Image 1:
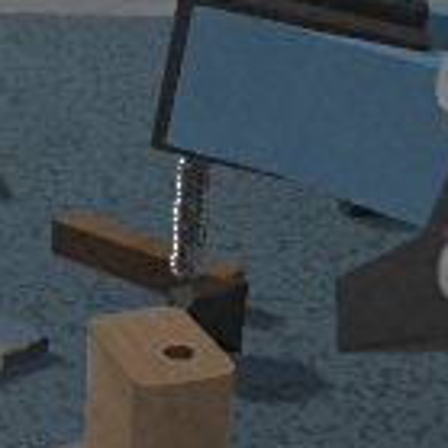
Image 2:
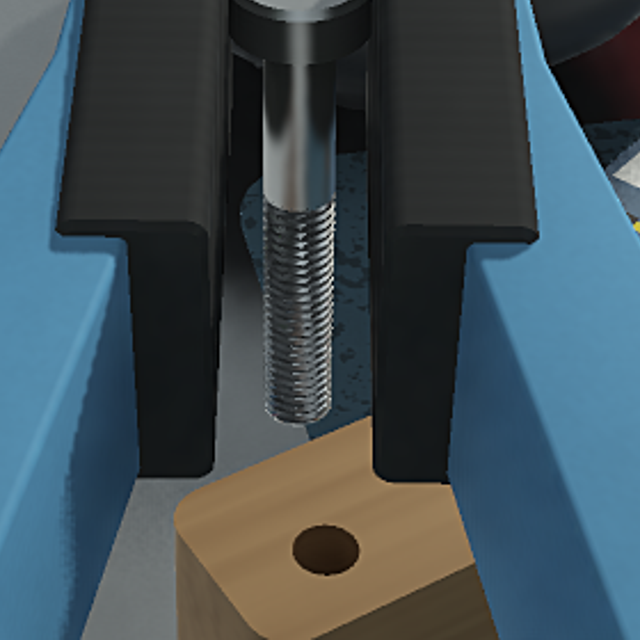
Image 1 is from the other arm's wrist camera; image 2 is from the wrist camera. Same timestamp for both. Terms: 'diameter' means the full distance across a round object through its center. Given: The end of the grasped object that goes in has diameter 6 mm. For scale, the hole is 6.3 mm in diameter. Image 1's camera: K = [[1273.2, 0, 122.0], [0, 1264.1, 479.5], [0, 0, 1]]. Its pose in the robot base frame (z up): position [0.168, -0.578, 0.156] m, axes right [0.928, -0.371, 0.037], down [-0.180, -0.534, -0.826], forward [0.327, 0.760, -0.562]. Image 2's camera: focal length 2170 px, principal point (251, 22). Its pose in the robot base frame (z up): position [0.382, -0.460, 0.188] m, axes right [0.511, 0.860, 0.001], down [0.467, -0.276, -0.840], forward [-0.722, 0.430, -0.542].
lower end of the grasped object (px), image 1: (187, 271)
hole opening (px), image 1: (179, 352)
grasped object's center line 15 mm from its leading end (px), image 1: (193, 193)
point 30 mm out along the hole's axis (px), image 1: (189, 206)
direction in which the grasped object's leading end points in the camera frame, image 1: [-0.04, 0.82, 0.57]
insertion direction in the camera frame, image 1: [-0.04, 0.83, 0.56]
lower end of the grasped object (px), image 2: (297, 404)
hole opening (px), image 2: (325, 549)
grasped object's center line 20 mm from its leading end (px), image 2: (298, 224)
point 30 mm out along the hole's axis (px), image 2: (332, 299)
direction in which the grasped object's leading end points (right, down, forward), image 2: [0.01, 0.84, 0.54]
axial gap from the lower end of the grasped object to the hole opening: 18.7 mm
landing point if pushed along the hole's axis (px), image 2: (295, 555)
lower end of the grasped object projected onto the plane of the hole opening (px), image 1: (181, 359)
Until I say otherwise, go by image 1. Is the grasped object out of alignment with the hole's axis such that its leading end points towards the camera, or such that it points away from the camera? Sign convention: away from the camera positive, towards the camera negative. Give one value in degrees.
0
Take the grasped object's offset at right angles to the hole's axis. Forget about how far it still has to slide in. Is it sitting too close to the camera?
Yes
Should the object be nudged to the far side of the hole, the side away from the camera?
Yes
